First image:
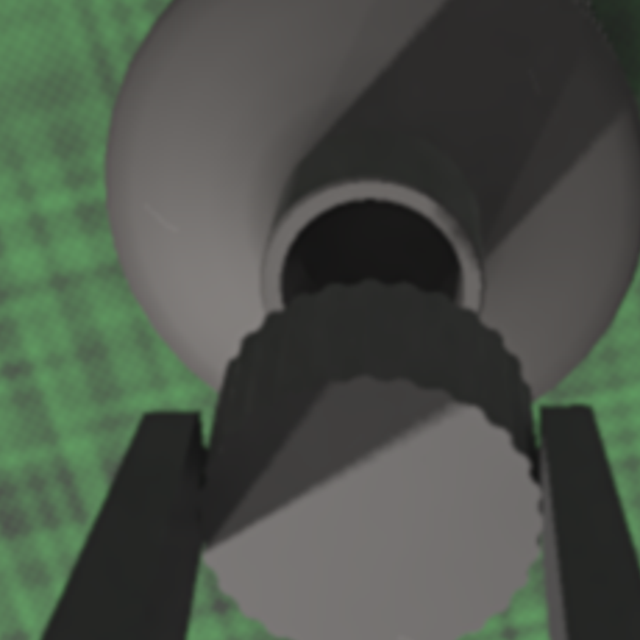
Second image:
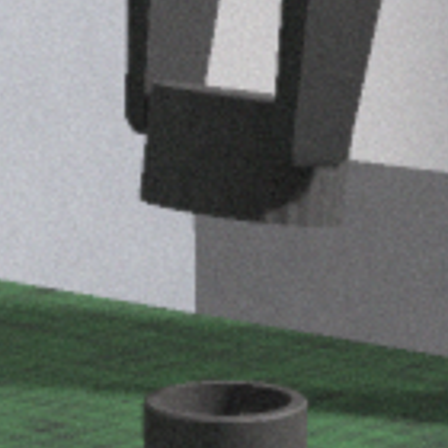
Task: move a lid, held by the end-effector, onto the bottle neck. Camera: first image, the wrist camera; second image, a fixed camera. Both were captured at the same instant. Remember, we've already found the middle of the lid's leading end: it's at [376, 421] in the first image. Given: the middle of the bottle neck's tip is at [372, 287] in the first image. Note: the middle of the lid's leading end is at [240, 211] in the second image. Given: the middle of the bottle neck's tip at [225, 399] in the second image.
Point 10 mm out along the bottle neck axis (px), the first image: [369, 323]
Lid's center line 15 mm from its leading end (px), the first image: [371, 523]
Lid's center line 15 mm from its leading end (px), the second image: [253, 97]
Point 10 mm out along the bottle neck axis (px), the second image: [225, 325]
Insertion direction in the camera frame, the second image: [-0.02, 0.96, 0.28]
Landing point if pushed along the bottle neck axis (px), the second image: [240, 394]
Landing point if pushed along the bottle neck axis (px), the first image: [383, 320]

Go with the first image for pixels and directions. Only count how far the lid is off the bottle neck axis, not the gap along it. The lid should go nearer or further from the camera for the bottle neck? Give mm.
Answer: Nearer, 3.3 mm.

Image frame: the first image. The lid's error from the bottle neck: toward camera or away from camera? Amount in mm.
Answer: Away from camera, 3.3 mm.

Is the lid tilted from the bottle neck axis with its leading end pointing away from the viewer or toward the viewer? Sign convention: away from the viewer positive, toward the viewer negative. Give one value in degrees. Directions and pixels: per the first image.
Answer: -8

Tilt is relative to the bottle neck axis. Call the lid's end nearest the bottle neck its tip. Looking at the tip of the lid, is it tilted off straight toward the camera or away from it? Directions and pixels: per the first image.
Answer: Toward
